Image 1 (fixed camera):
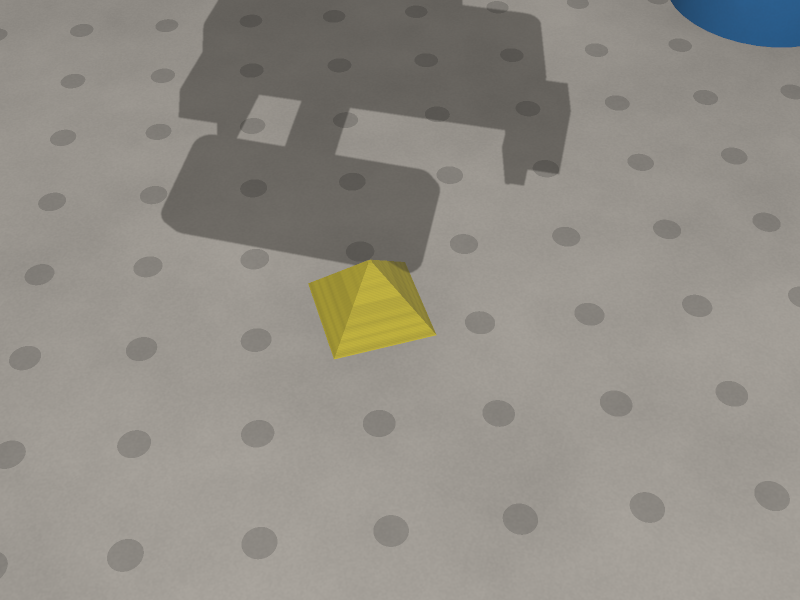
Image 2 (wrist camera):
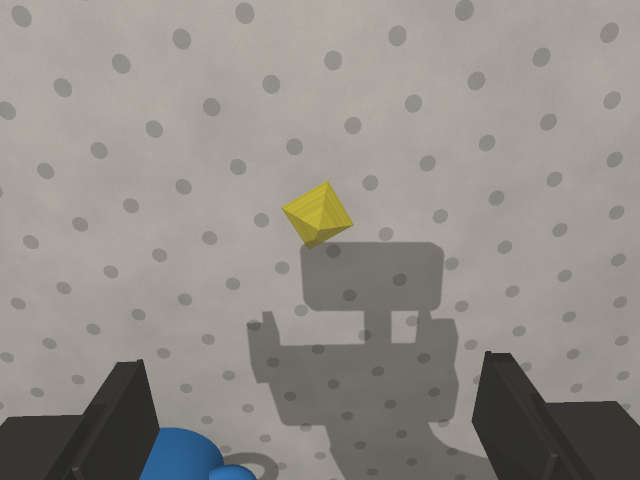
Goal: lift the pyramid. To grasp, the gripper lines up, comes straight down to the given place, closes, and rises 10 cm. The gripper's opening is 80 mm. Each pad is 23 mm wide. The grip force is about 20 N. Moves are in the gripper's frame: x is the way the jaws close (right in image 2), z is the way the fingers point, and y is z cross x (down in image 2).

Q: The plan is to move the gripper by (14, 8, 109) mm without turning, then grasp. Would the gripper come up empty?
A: Yes
